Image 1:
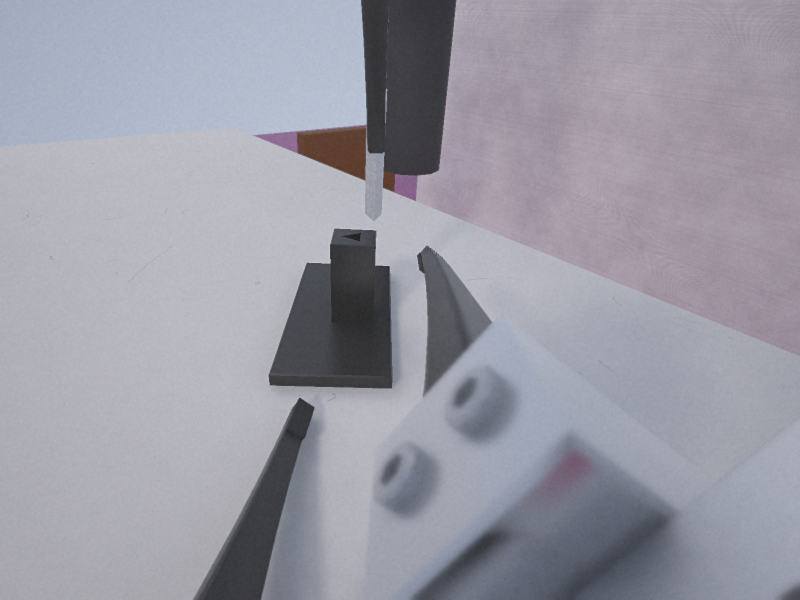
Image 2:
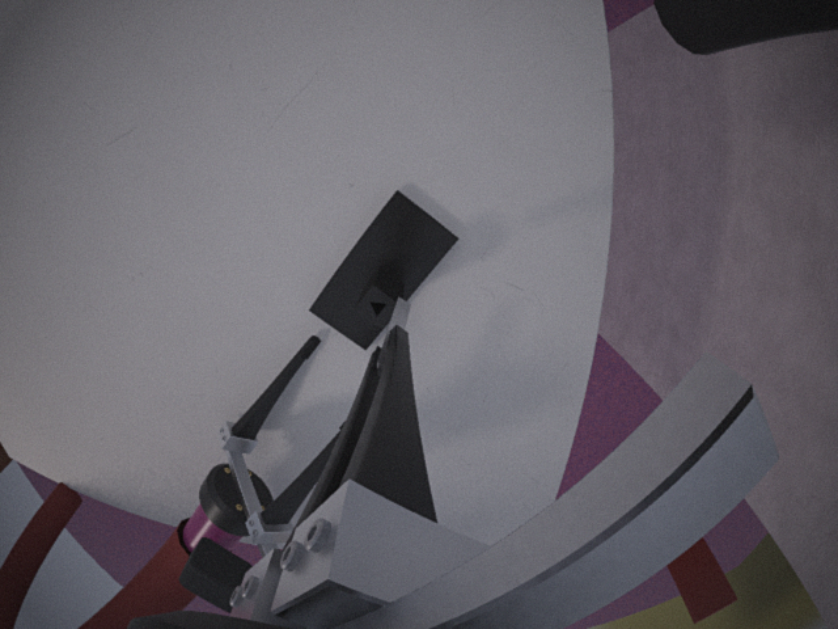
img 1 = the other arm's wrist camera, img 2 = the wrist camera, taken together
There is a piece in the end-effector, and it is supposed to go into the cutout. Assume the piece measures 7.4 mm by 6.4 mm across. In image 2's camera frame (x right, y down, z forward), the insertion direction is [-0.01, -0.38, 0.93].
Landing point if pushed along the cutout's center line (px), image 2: (403, 300)
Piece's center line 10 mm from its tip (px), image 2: (399, 313)
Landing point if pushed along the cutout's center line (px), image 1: (373, 227)
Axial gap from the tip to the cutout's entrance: 5 mm

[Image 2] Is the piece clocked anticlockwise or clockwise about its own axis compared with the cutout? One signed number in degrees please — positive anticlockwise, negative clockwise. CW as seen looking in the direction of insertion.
-24
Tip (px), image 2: (402, 303)

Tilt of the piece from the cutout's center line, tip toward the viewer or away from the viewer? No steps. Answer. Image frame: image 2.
Toward

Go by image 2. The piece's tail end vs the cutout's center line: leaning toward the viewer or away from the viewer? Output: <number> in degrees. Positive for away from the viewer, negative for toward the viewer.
9
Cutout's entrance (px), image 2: (377, 307)
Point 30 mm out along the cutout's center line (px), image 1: (354, 165)
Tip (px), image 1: (373, 216)
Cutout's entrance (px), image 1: (354, 236)

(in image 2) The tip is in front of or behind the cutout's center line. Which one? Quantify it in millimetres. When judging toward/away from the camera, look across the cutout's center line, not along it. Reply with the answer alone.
In front, 7 mm

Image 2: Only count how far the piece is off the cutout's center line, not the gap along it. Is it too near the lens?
Yes
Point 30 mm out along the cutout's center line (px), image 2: (371, 331)

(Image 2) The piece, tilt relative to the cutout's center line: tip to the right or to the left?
Right

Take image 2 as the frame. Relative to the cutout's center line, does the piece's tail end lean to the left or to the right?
Left

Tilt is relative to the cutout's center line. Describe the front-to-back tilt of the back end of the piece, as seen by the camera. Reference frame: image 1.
Leaning toward the camera

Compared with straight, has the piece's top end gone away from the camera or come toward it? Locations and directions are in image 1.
Toward
